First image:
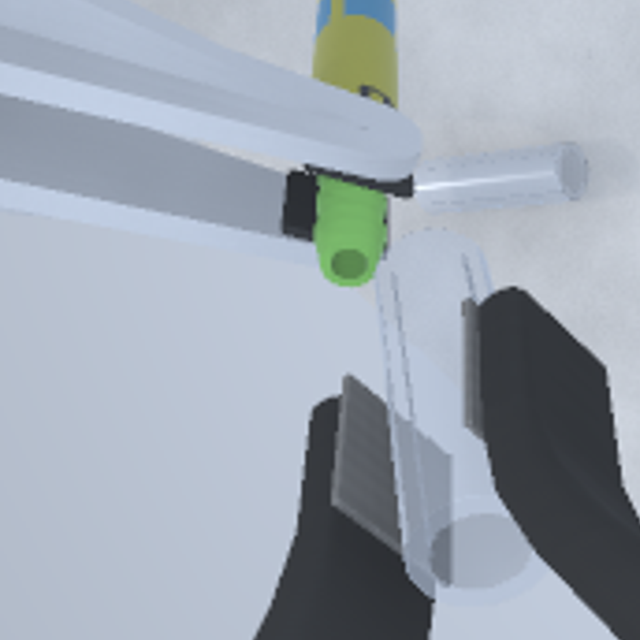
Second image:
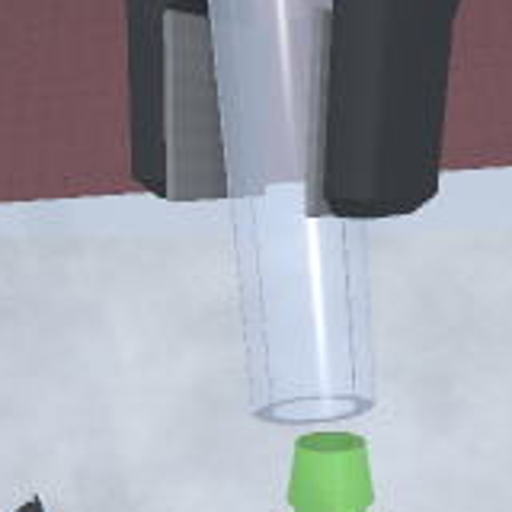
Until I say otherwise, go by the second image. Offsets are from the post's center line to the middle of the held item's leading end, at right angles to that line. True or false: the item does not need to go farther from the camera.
True
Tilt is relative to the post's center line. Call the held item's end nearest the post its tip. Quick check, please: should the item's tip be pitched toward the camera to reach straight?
No
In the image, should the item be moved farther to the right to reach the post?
Yes
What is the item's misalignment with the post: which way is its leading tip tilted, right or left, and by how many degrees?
Right, 4 degrees
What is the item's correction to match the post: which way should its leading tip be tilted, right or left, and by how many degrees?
Left, 4 degrees
